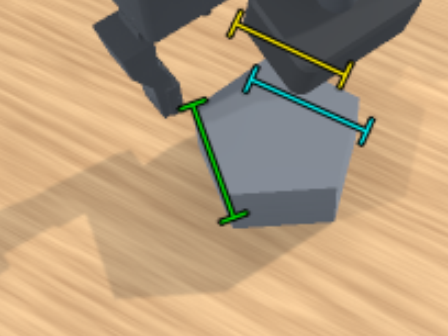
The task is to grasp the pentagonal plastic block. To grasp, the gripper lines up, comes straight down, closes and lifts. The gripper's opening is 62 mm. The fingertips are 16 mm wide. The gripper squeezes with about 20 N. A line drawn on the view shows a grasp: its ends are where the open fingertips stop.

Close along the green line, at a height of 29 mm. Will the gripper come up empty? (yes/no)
no
